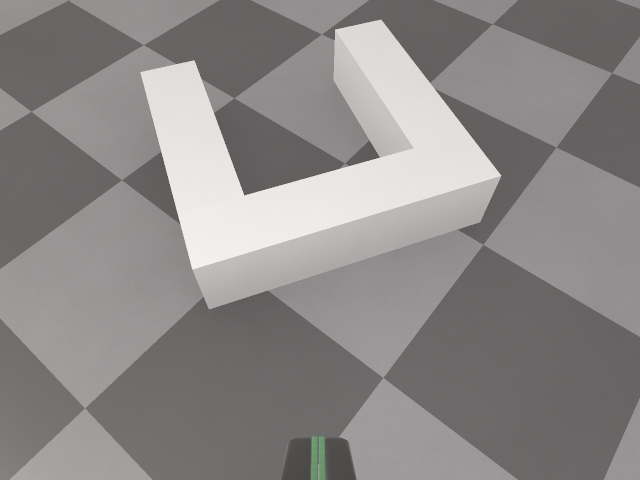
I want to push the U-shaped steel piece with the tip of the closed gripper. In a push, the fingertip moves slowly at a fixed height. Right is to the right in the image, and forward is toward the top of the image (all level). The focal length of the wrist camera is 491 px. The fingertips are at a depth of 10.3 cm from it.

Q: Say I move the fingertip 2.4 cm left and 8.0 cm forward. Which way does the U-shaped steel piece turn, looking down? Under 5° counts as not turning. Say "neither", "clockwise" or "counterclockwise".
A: clockwise
